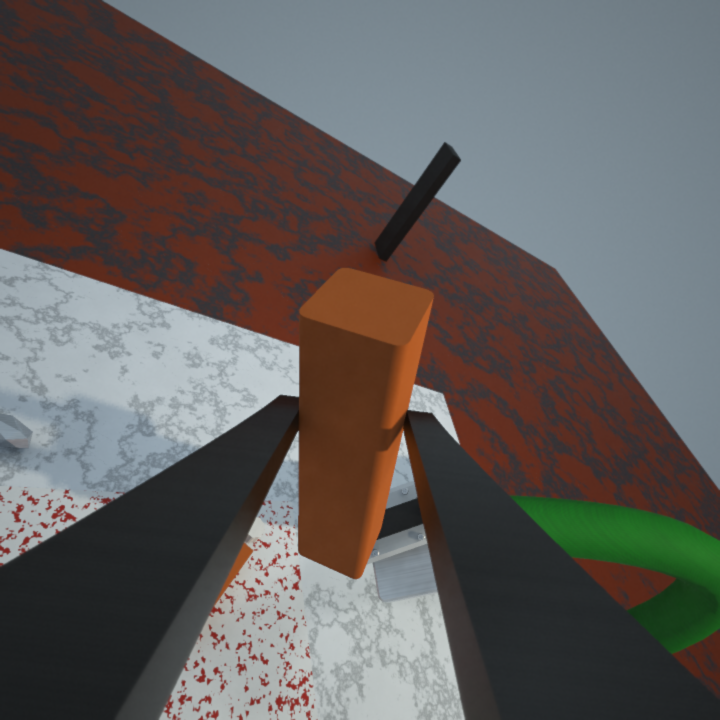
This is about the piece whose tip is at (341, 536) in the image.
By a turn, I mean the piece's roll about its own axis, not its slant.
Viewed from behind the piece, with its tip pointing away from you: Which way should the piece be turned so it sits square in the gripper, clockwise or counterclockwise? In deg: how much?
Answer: Counterclockwise, 17°

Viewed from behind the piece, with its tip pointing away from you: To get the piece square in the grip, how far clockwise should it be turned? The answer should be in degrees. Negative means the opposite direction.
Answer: -17

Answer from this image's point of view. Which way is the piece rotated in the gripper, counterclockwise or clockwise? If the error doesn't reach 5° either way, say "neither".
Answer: Clockwise

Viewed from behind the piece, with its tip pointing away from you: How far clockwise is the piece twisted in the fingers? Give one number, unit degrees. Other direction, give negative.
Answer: 17
